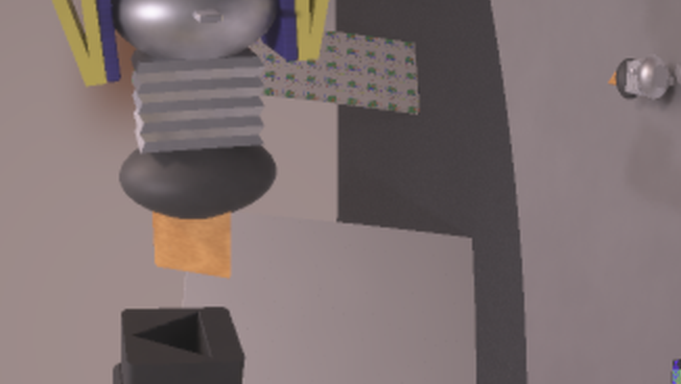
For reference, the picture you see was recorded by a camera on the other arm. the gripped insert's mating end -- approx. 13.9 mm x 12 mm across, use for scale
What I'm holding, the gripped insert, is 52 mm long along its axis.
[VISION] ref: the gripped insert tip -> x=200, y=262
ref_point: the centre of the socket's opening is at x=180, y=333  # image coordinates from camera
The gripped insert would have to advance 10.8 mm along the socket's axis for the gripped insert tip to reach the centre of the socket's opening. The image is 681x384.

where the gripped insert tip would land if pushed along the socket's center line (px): x=197, y=315
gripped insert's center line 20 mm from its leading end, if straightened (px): x=208, y=155
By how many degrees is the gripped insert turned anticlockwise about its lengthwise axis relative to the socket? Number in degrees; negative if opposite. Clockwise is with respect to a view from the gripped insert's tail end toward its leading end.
0
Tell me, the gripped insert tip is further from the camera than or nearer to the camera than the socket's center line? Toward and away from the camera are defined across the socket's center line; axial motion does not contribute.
further
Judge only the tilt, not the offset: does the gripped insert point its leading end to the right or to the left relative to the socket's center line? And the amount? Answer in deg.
5° right
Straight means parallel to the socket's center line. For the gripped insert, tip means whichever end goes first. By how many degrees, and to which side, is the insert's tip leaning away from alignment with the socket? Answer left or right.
5 degrees, right
